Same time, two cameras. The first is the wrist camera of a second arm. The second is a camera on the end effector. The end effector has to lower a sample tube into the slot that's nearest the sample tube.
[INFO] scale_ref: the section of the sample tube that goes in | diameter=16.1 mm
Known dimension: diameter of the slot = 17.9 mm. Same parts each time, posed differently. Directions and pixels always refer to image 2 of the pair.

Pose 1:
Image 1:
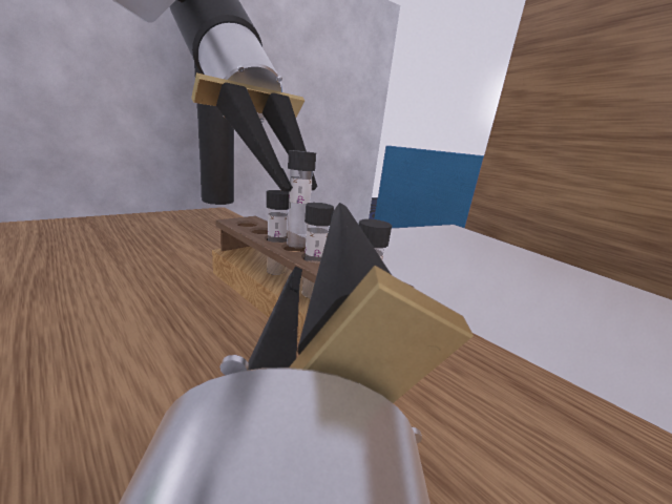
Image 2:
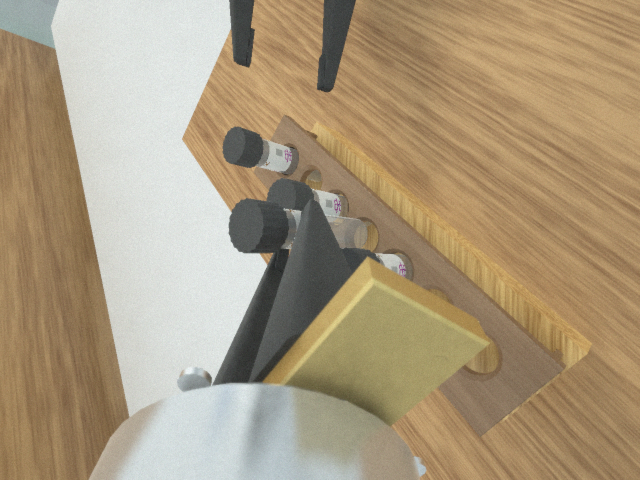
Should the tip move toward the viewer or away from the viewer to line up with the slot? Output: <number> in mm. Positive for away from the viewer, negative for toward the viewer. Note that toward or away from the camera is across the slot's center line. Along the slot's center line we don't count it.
-2.2
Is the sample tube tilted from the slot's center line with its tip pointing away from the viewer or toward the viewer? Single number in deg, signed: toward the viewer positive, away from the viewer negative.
-1
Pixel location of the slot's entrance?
[361, 237]
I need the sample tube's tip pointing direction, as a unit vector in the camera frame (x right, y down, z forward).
[0.64, 0.03, 0.77]
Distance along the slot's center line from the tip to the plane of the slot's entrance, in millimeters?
2.5 mm

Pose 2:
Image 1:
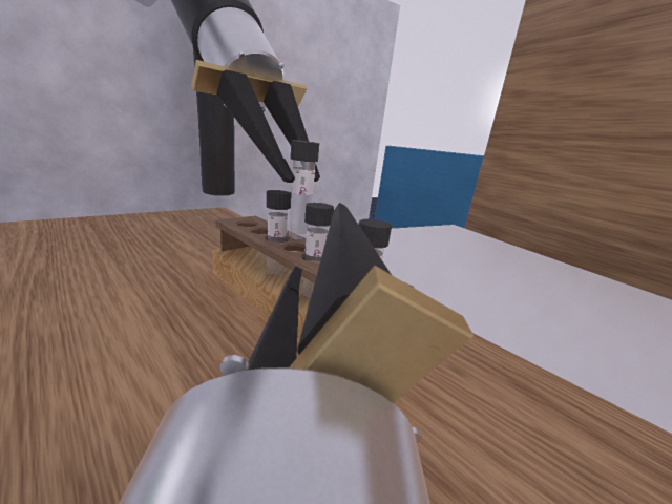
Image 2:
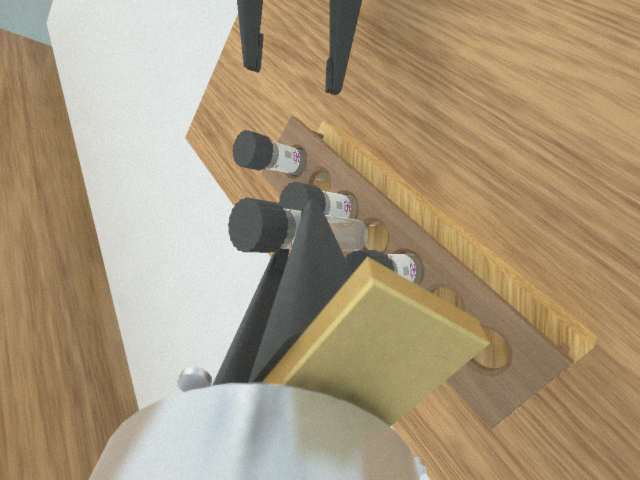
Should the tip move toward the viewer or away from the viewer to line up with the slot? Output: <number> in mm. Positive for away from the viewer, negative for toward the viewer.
-3.2
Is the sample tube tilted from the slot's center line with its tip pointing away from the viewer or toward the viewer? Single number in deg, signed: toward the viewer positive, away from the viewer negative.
0
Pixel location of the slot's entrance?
[371, 237]
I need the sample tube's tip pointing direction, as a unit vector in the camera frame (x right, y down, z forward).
[0.64, 0.04, 0.76]
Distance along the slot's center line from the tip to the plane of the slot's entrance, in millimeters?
9.6 mm

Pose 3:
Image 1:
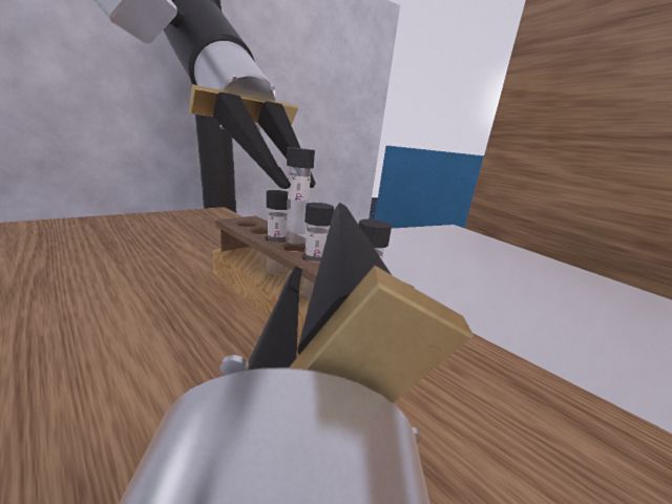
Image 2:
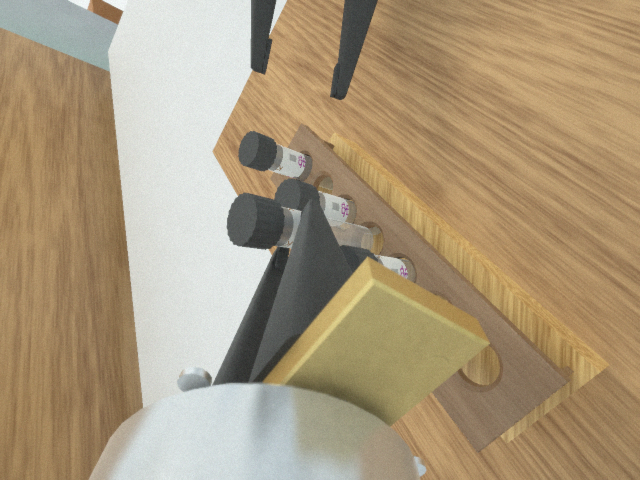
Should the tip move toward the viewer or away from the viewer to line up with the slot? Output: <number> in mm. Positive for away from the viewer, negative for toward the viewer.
+0.1
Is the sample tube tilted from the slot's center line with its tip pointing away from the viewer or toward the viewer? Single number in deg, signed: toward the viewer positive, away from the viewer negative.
0
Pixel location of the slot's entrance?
[366, 241]
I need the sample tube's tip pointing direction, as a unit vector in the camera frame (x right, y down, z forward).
[0.70, 0.12, 0.70]
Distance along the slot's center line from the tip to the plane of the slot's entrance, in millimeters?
4.3 mm

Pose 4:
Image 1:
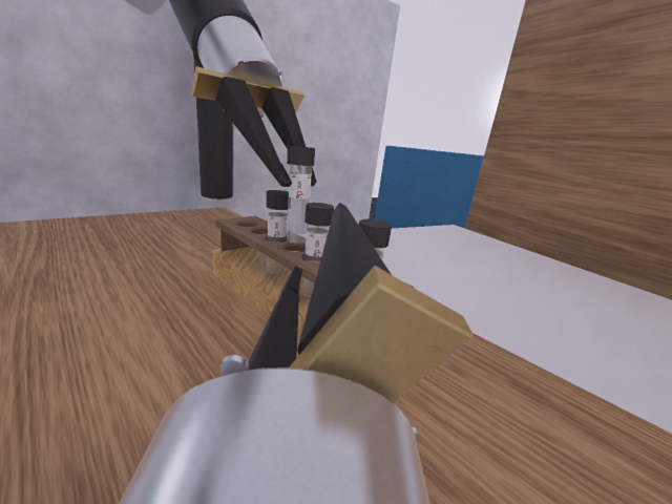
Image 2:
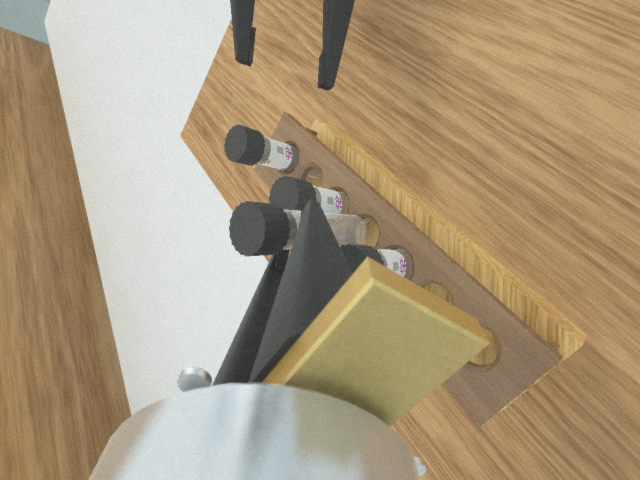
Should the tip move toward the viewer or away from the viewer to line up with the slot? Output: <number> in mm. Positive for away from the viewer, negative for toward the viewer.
-1.8
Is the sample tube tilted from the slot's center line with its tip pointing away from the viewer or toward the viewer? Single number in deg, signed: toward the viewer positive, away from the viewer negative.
-2
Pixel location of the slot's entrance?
[362, 233]
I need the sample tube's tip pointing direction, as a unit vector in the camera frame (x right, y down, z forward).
[0.62, -0.01, 0.79]
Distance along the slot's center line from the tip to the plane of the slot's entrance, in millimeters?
5.6 mm

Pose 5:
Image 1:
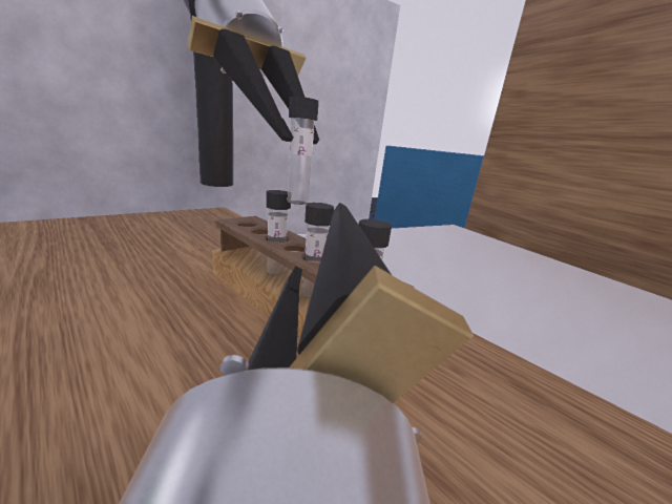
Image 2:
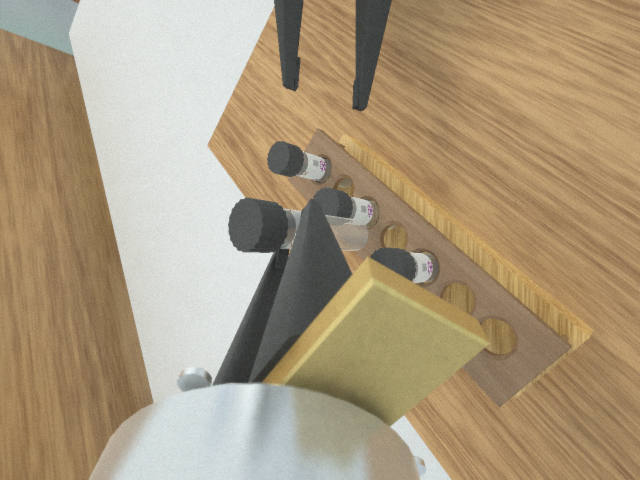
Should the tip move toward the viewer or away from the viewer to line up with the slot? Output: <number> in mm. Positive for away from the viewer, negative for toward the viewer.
0.0
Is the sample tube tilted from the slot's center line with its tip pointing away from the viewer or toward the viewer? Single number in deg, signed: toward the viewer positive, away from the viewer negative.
0
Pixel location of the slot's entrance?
[391, 238]
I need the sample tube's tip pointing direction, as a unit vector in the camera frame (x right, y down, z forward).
[0.64, 0.04, 0.76]
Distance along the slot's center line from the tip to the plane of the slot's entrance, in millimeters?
36.6 mm
